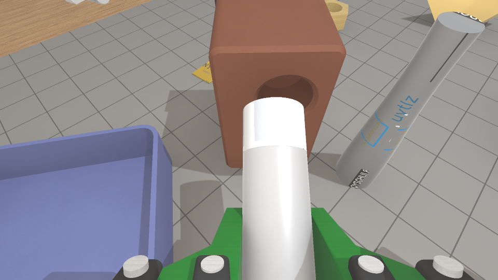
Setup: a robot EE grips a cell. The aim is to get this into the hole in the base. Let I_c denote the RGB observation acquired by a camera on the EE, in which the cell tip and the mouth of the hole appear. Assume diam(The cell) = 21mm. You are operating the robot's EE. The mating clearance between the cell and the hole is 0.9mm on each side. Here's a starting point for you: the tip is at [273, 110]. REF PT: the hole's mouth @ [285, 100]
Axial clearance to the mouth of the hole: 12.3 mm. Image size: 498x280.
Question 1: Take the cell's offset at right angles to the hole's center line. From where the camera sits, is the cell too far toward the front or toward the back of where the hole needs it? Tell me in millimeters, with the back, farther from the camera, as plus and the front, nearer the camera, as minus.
-8.8 mm

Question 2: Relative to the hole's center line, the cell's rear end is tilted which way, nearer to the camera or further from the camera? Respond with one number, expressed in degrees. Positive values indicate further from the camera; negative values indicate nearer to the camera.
19

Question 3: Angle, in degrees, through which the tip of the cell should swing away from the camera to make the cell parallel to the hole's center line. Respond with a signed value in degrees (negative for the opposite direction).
19

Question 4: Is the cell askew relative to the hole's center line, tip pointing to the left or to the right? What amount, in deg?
4° right

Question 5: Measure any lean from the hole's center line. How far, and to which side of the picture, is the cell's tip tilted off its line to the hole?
4° to the right

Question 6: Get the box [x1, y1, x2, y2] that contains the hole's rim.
[257, 78, 313, 119]

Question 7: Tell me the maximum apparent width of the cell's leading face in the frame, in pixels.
60

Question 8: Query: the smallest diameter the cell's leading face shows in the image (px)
24

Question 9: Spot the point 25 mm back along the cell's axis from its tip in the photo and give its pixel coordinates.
[275, 181]

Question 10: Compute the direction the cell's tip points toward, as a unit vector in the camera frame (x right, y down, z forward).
[0.00, -0.96, 0.29]

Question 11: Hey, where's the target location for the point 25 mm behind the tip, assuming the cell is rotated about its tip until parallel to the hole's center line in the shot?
[279, 173]

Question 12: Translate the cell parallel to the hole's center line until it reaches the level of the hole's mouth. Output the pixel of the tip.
[270, 86]
